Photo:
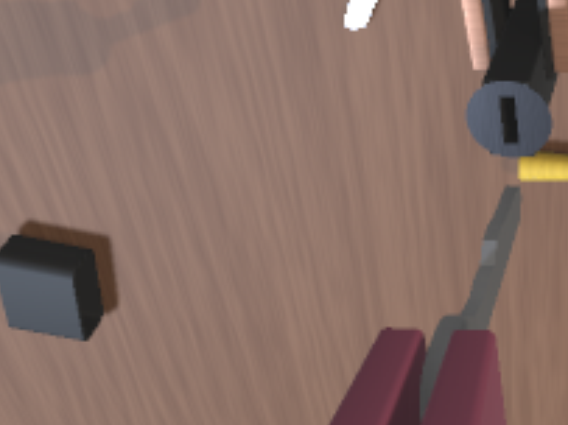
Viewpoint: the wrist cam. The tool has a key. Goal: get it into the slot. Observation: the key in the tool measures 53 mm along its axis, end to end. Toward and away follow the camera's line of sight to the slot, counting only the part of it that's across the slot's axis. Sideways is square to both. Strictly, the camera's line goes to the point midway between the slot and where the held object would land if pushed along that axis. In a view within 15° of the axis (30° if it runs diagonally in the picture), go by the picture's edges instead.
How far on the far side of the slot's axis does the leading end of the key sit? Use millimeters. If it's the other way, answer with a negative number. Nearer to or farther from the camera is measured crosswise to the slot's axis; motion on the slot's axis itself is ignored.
13.3
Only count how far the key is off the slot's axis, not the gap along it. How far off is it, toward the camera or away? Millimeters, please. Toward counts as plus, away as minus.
-13.3 mm
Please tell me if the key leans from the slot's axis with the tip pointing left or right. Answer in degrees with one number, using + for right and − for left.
0
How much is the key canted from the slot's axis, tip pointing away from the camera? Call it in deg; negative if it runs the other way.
-11
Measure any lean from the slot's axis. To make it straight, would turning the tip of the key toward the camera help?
No
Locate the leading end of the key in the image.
(514, 191)
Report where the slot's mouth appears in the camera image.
(509, 120)
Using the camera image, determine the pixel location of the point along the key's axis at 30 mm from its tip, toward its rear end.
(474, 318)
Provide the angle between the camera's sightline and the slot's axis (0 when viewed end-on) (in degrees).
30°
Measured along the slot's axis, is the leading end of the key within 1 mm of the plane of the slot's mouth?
Yes
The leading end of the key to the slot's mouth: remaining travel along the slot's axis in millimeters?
0.5 mm
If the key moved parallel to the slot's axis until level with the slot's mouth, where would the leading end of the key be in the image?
(514, 189)
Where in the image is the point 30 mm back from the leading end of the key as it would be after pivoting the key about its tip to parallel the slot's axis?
(483, 294)
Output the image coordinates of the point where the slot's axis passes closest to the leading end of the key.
(508, 121)
